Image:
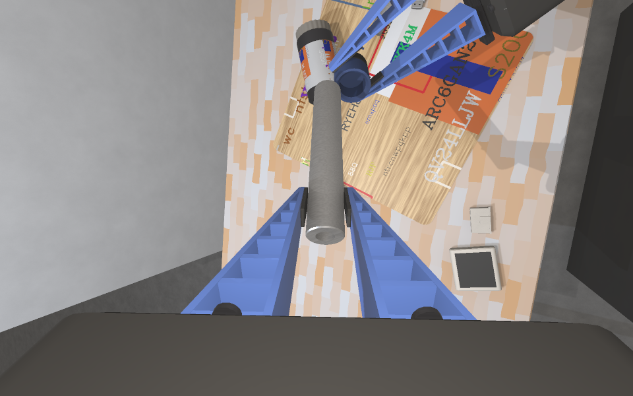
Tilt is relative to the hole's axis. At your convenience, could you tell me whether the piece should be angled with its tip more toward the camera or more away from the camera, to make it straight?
Away
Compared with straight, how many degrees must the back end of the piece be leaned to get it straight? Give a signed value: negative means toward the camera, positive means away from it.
-5°
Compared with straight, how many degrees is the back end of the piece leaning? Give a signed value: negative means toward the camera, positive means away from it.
+5°
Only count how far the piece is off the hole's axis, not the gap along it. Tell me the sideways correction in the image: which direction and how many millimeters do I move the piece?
Right, 17.7 mm
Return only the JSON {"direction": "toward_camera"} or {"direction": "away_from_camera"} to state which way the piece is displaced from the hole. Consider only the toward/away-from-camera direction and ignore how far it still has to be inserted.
{"direction": "toward_camera"}
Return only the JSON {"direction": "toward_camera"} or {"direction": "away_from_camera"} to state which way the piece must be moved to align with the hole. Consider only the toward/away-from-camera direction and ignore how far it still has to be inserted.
{"direction": "away_from_camera"}
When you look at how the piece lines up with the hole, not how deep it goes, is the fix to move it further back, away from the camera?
Yes
